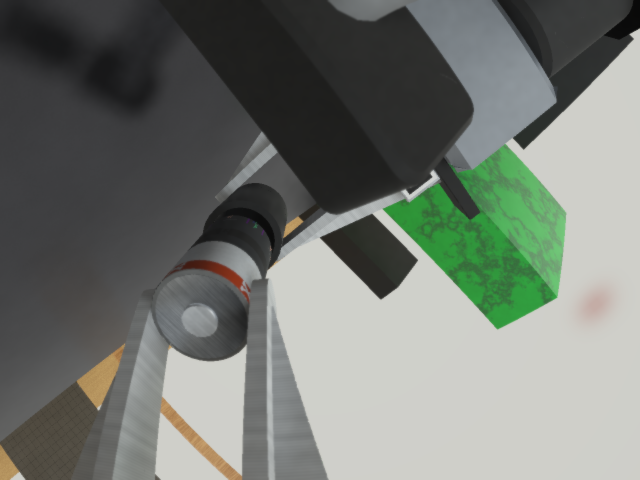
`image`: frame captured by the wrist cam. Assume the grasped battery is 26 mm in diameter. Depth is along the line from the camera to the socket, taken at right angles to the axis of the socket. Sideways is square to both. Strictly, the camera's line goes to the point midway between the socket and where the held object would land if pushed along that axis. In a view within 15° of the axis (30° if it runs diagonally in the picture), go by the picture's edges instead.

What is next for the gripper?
It's lined up and straight, so slide it straight in.
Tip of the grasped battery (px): [236, 249]
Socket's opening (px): [241, 240]
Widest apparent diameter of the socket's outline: 67 px
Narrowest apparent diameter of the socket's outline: 62 px
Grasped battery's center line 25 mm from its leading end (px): [221, 277]
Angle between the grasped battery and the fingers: 26°
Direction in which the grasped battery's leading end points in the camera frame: [-0.04, -0.31, 0.95]
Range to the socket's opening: 14.4 cm
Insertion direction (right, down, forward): [-0.04, -0.31, 0.95]
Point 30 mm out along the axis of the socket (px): [225, 269]
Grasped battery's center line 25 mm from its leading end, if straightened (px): [221, 277]
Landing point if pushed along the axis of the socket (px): [241, 240]
